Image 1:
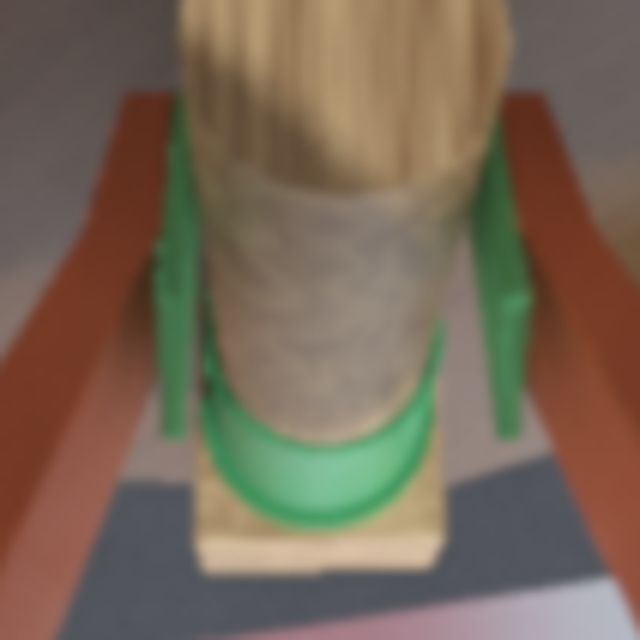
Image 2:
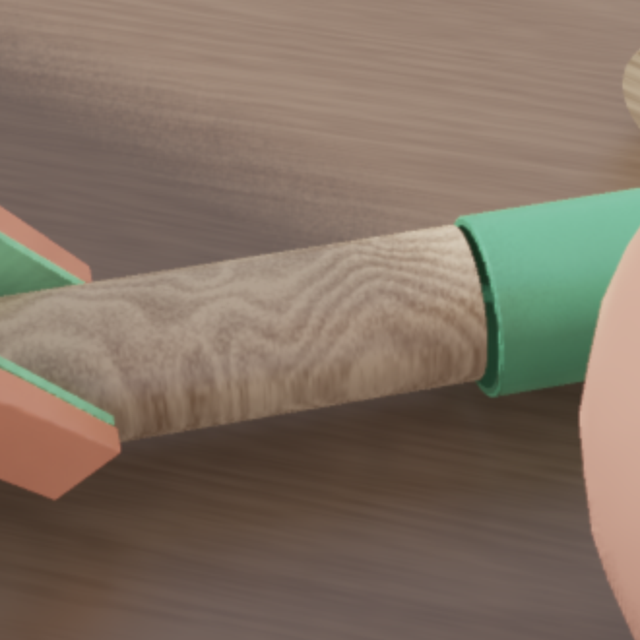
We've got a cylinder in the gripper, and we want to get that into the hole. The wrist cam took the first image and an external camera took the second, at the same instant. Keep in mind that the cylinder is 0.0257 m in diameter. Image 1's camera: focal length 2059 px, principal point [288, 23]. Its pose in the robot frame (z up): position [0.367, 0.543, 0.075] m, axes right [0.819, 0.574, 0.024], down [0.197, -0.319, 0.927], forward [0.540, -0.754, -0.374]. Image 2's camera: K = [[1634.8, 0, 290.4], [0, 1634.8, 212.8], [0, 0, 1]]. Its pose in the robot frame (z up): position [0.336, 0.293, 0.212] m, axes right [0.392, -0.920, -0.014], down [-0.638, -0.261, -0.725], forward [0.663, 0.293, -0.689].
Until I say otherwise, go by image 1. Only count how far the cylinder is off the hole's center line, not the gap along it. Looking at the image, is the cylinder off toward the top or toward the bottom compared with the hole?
It's off toward the bottom of the image.
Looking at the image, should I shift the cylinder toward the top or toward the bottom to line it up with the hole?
Shift it toward the top of the image.
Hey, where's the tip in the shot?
[323, 339]
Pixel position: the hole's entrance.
[322, 331]
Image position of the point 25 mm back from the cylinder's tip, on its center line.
[326, 287]
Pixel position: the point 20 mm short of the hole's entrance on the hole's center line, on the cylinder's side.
[325, 290]
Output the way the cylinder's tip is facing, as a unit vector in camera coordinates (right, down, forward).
[0.00, 0.37, 0.93]
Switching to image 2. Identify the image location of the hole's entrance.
[473, 306]
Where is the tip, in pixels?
[463, 302]
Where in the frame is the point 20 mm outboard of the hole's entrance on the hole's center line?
[355, 326]
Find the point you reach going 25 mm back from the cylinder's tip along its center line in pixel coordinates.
[314, 327]
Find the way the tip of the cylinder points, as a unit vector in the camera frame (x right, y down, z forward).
[0.98, -0.15, 0.14]
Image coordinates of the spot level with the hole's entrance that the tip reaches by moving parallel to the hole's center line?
[474, 300]
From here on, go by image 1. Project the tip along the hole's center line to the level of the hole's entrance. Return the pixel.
[323, 342]
